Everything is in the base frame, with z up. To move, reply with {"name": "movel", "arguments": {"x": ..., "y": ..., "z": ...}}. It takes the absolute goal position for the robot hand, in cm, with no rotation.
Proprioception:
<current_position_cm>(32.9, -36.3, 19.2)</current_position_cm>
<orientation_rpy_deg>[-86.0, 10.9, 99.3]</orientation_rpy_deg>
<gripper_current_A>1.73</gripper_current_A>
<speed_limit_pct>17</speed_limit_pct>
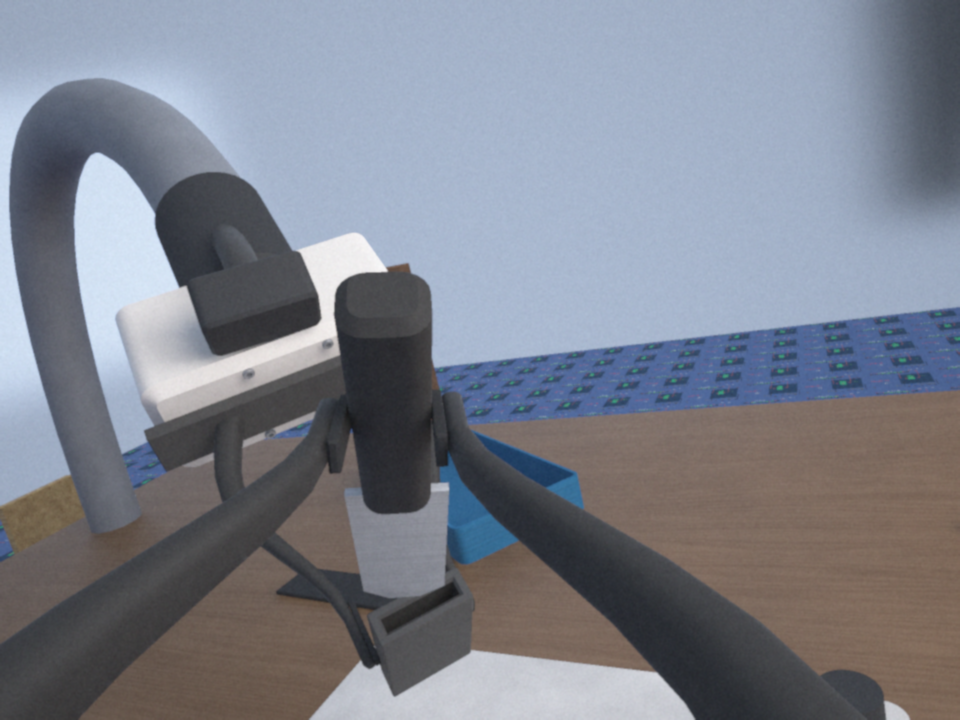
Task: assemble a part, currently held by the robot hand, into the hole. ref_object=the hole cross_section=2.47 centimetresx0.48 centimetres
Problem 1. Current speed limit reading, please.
17%
